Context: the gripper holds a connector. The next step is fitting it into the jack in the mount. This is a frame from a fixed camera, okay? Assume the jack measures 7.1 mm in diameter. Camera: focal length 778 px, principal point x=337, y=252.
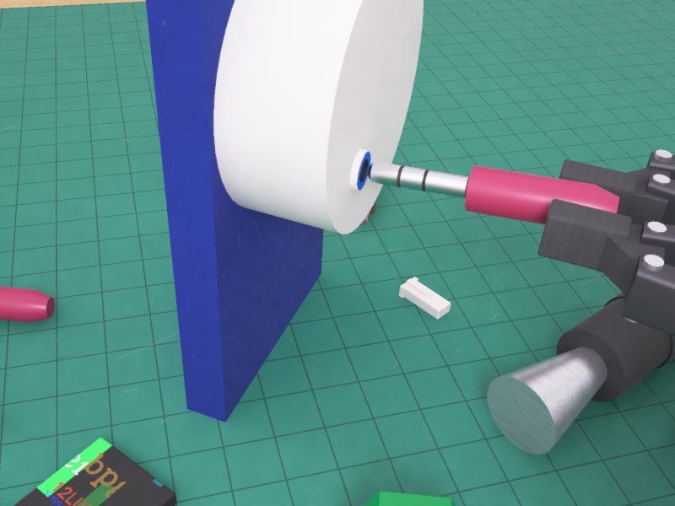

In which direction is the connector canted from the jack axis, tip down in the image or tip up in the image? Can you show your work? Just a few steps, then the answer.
Tip at x=370, y=171
50 mm back along its center line: x=542, y=200
If it were straight, that would be at x=539, y=213
The difference has a component of 13.1 px up in the image
At about 3.63 px/mm, that's 13.1 / 3.63 = 3.6 mm
Its back end leans asin(3.6 / 50) = 4° that way, so its tip points down in the image
Answer: Down
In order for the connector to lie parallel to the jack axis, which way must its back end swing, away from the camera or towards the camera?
Away
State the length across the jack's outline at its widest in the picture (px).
24 px
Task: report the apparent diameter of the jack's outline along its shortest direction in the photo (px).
6 px
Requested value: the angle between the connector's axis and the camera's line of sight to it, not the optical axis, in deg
73°
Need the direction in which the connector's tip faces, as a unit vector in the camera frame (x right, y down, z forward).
[-0.93, -0.19, 0.31]
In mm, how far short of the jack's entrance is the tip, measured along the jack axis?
1.5 mm
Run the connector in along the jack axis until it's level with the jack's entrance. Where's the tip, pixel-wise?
x=366, y=170
